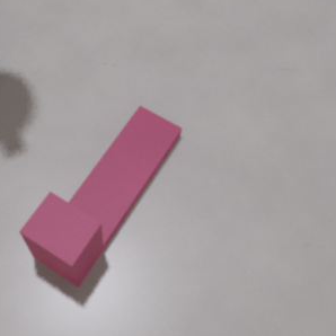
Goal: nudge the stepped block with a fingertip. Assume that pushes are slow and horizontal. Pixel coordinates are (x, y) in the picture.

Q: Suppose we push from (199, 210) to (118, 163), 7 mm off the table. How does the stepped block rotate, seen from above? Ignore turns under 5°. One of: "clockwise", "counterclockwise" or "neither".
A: counterclockwise
